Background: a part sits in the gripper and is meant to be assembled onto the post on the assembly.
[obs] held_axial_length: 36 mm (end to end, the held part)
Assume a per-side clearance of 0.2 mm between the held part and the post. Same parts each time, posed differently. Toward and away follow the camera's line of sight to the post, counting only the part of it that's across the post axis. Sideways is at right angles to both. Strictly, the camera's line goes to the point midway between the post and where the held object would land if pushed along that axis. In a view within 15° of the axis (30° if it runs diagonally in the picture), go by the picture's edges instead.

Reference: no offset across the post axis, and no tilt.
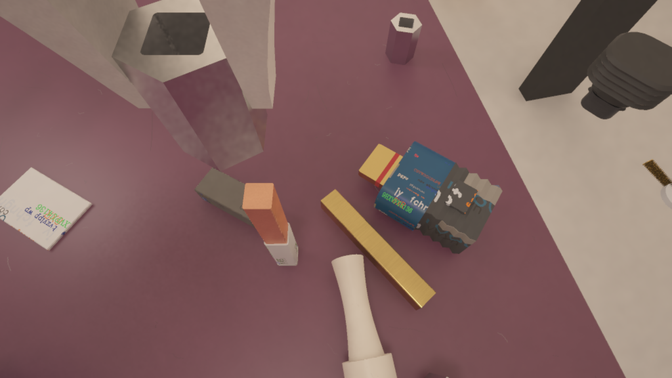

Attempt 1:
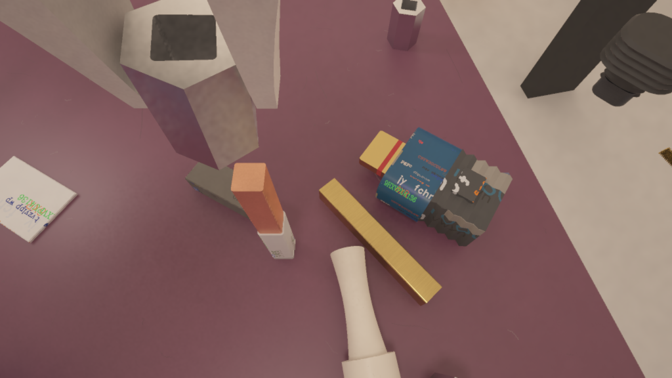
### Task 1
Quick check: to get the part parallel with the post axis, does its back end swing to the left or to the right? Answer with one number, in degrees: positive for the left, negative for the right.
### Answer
5

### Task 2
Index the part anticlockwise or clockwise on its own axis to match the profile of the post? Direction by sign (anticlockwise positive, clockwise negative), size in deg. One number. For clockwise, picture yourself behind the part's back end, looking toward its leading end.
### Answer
-9

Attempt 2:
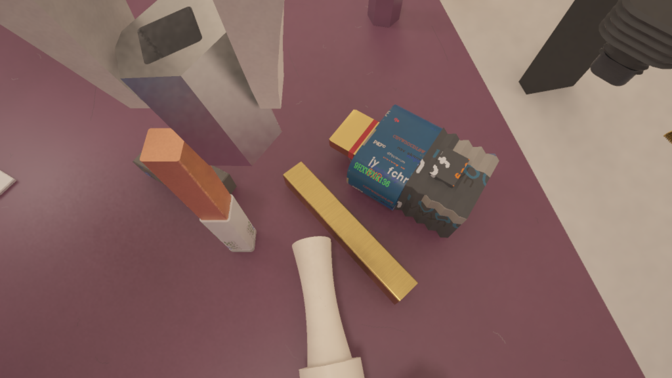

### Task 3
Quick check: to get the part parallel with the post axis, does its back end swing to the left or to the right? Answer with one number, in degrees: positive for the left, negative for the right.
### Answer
-8

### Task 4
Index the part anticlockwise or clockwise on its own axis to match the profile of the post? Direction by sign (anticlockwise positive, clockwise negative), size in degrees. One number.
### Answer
-24

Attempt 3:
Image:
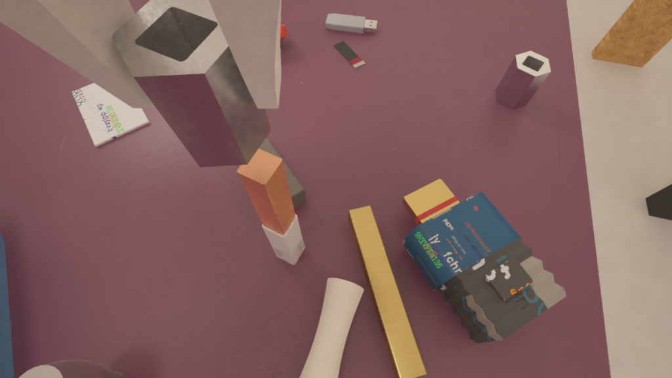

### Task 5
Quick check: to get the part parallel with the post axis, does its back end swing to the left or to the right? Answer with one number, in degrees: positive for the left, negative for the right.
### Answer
-1

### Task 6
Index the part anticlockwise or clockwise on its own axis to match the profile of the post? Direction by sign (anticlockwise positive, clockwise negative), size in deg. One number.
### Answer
-1

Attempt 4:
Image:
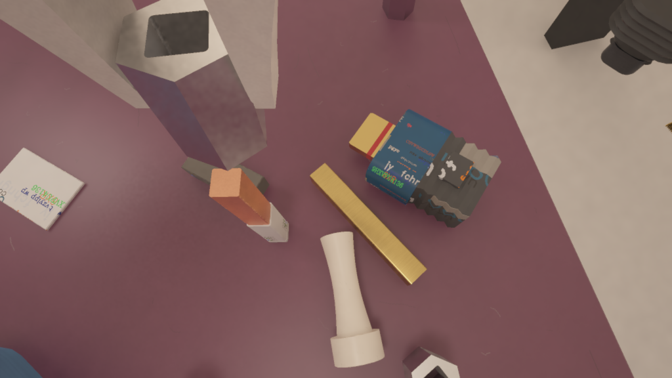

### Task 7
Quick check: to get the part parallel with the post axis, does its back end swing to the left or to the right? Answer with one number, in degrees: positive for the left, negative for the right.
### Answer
3

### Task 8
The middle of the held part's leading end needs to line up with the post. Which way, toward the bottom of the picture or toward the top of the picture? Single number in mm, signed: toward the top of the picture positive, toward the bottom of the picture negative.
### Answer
-2

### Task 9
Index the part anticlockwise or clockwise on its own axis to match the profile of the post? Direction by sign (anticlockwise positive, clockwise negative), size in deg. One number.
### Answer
-9

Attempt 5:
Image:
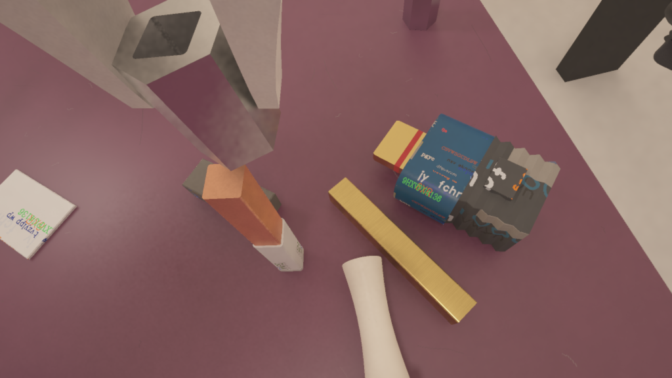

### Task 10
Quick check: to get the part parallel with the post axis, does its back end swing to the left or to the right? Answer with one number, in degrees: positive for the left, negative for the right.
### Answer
-4

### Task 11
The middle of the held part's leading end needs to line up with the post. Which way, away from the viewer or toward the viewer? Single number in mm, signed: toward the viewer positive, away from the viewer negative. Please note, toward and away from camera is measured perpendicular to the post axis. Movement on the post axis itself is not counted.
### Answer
5

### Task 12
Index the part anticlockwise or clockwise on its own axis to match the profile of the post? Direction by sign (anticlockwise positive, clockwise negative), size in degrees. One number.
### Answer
6

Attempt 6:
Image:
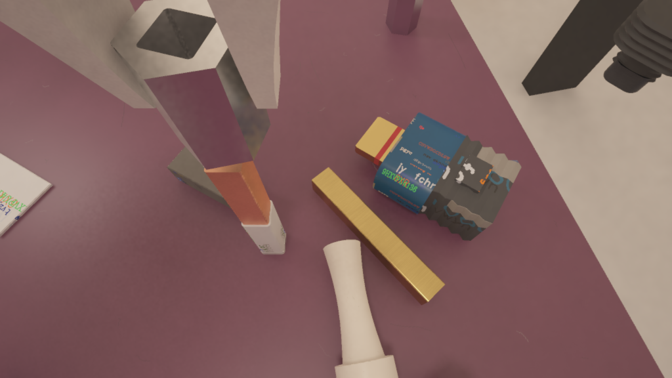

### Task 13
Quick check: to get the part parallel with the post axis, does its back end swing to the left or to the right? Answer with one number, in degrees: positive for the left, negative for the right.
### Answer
0

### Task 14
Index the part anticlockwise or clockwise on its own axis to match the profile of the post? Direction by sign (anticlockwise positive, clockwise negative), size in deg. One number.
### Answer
17

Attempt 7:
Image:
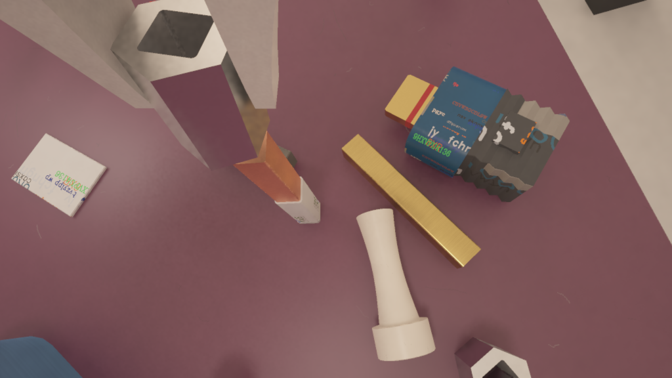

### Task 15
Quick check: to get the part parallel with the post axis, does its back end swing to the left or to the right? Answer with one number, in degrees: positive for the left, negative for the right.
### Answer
12

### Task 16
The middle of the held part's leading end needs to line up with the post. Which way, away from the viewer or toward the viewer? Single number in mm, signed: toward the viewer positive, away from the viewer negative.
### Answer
0

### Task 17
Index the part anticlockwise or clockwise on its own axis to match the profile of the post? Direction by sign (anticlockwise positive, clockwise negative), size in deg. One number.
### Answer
10
